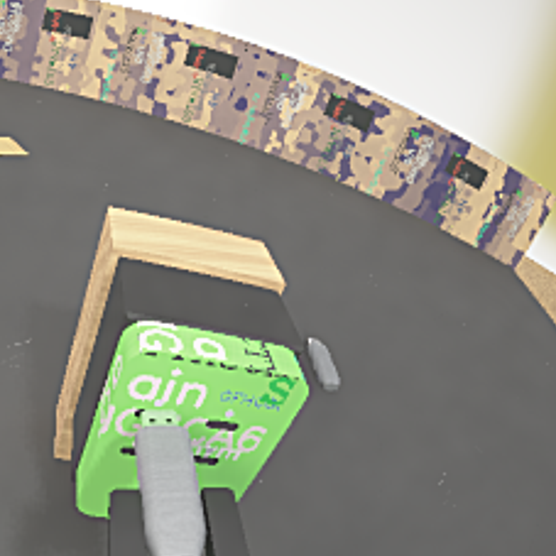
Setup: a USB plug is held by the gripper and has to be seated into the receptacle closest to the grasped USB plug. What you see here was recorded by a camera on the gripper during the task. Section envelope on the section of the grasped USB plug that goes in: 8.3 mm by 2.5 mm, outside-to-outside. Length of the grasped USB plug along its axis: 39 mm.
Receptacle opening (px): (153, 415)
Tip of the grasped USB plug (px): (158, 413)
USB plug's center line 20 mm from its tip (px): (168, 483)
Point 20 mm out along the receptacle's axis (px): (161, 484)
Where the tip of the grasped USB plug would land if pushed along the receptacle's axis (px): (158, 410)

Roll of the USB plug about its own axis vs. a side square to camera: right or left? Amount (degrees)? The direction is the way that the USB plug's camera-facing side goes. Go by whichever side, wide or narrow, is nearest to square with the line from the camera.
11 degrees right

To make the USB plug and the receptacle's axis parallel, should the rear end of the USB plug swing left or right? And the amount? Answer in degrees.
0 degrees

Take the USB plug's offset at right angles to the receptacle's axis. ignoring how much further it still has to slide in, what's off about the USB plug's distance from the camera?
it's too close
